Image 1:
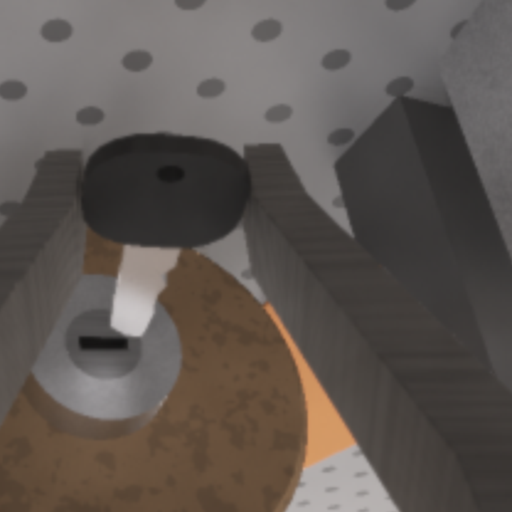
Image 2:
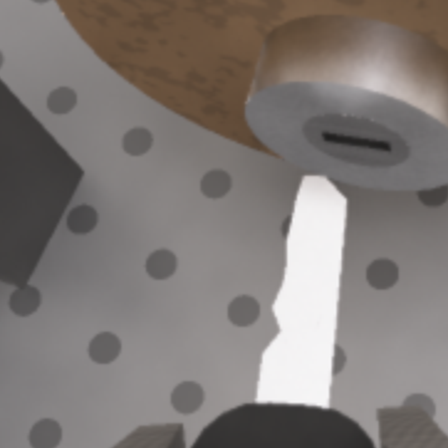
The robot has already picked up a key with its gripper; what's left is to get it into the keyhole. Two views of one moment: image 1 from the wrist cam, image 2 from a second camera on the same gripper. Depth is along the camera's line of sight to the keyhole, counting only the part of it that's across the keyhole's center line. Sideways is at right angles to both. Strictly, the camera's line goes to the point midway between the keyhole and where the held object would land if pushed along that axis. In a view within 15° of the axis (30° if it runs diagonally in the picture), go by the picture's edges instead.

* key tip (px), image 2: (314, 179)

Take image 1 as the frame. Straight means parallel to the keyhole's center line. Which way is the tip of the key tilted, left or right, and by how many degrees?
Right, 6.7 degrees

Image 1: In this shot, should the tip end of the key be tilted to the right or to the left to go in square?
It should be tilted to the left.
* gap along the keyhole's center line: 6.7 mm
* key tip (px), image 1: (133, 330)
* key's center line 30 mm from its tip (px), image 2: (292, 400)

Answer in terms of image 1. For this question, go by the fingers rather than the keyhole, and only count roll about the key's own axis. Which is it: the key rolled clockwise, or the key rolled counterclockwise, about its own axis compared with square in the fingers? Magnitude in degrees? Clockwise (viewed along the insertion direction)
clockwise, 0.8 degrees

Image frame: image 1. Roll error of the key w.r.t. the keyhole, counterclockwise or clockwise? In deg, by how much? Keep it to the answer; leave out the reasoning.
clockwise, 6.7 degrees
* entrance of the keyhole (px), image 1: (103, 343)

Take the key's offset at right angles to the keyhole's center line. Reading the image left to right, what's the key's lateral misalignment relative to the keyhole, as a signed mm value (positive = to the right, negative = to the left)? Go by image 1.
+4.0 mm

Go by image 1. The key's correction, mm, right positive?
-4.0 mm
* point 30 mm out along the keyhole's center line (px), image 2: (305, 353)
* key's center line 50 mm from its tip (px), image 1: (170, 164)

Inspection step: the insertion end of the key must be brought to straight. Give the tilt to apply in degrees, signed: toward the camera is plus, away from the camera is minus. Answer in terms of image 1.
4.5°

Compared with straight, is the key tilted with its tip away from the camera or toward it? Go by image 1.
It's tilted with its tip away from the camera.
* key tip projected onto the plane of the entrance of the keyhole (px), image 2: (326, 134)
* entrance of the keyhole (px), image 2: (356, 141)
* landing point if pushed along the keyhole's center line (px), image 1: (125, 347)
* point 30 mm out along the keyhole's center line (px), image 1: (143, 256)
